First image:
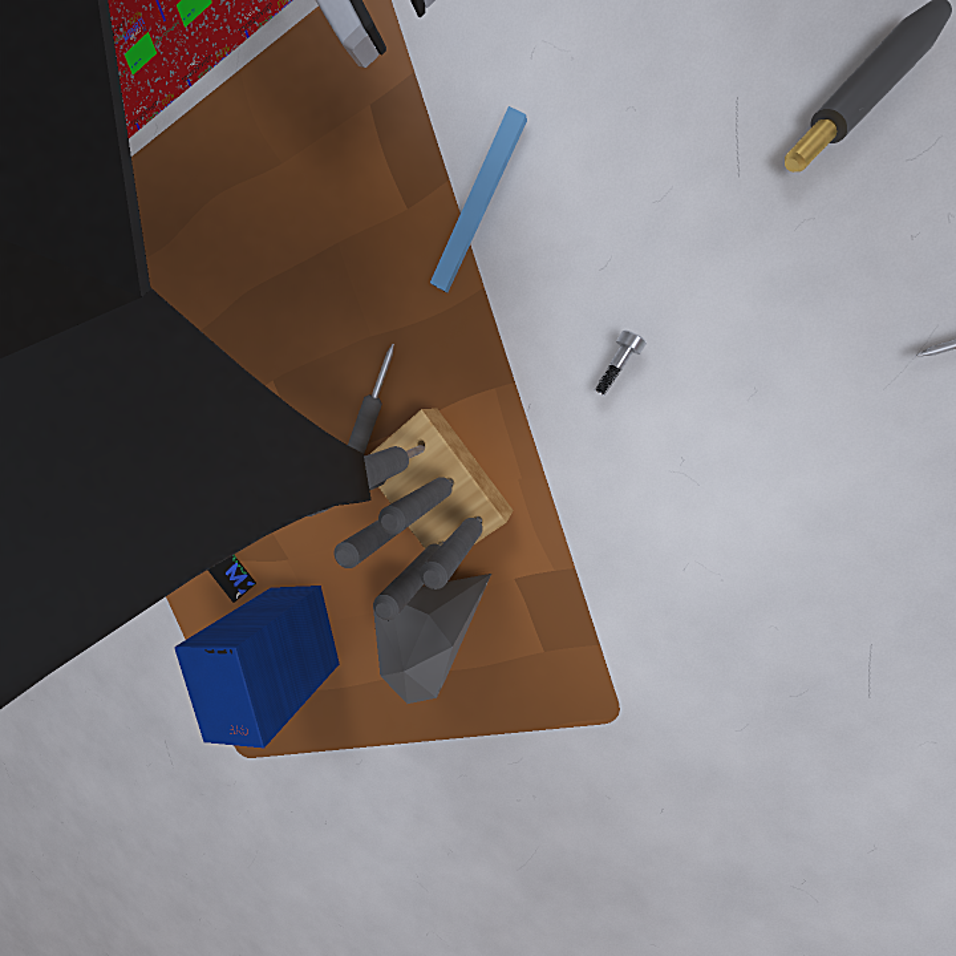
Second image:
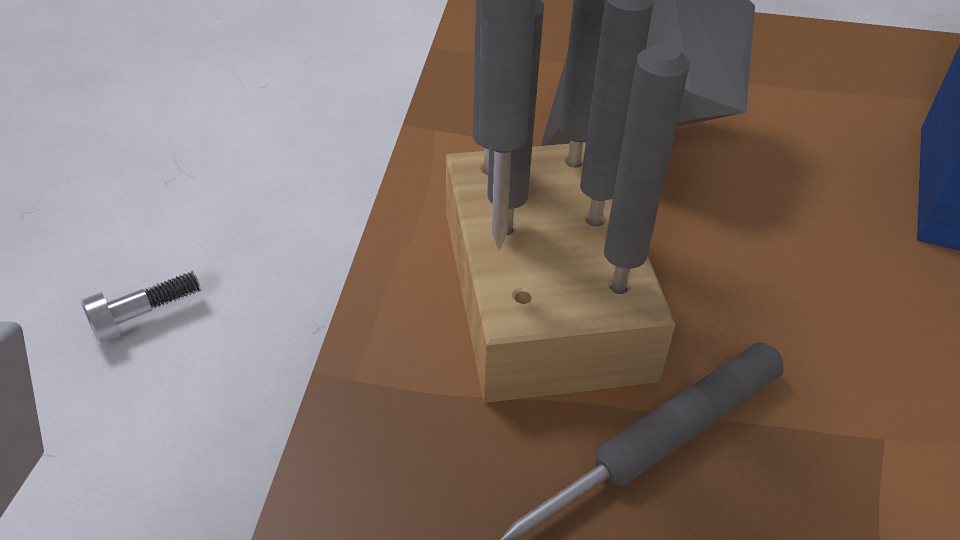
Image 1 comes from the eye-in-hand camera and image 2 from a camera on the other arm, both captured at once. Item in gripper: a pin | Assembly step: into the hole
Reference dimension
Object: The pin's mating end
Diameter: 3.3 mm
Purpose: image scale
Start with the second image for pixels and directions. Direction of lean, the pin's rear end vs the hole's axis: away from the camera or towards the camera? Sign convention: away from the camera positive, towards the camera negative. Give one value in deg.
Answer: 2.1

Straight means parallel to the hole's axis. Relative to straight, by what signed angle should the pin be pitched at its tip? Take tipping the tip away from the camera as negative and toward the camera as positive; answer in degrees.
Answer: -2.1°

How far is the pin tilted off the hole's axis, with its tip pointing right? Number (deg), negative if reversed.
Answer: 0.9

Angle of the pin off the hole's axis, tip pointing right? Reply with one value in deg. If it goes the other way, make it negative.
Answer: 0.9

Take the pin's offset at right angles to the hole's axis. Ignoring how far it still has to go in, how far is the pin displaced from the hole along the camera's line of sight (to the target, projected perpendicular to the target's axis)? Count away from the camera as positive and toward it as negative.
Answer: +3 mm

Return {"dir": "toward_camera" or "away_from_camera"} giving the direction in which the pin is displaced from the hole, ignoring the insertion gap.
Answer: {"dir": "away_from_camera"}
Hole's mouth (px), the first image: [420, 444]
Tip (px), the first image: [424, 447]
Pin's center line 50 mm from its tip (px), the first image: [369, 470]
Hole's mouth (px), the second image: [523, 295]
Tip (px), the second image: [499, 249]
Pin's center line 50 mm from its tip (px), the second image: [506, 42]
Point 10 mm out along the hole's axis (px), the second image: [526, 264]
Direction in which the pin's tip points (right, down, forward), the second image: [-0.01, 0.72, 0.69]
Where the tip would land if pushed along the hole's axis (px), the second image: [497, 285]
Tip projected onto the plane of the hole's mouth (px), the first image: [434, 444]

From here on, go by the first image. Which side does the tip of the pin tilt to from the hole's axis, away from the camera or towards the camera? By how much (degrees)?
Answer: Away, 1.2 deg
